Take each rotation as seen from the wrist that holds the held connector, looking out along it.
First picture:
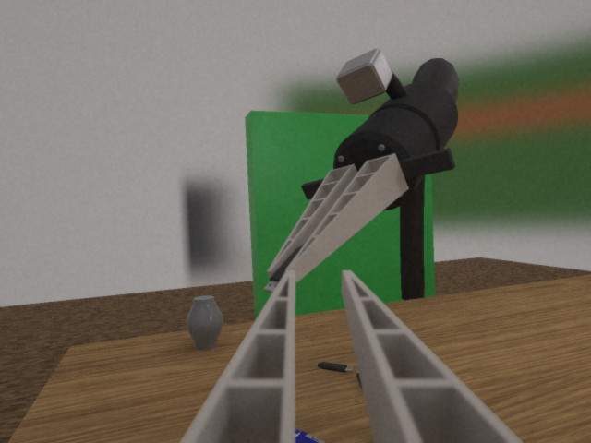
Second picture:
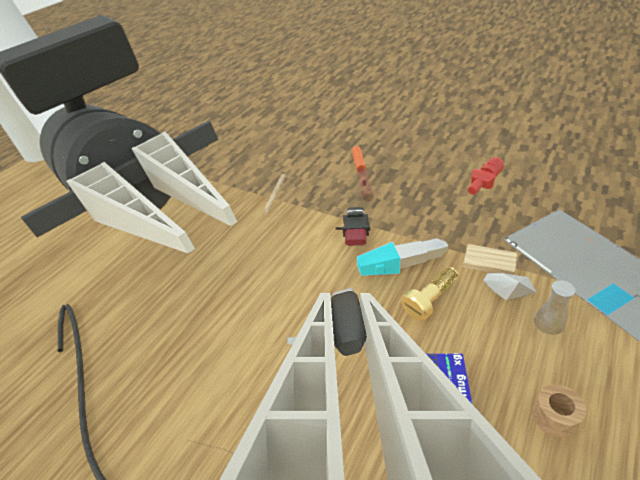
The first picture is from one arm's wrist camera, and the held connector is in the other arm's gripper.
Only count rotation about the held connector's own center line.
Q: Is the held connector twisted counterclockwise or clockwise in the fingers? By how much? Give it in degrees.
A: 17° counterclockwise
